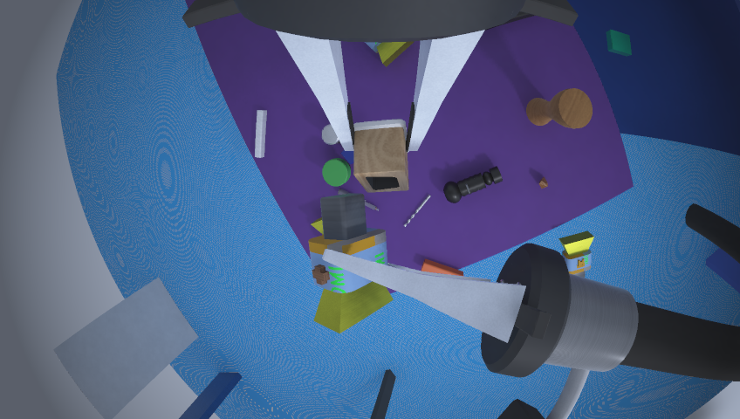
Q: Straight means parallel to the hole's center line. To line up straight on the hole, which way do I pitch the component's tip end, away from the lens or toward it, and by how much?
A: Away from the lens, 19°
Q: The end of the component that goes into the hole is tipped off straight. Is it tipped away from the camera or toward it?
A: toward
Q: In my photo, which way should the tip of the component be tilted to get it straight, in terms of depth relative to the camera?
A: Away from the camera
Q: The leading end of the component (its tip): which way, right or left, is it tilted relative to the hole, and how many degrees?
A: Left, 4°
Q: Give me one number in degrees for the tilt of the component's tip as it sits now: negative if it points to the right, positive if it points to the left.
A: +4°
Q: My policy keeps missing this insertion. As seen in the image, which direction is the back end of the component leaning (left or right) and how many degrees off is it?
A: Right, 4 degrees
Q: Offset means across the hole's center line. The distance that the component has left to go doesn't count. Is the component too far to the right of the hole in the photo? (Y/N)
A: N
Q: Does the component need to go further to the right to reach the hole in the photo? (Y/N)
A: Y
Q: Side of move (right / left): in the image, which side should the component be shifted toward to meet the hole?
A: Right
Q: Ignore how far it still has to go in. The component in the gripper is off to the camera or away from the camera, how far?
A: Away from the camera, 8.7 mm.
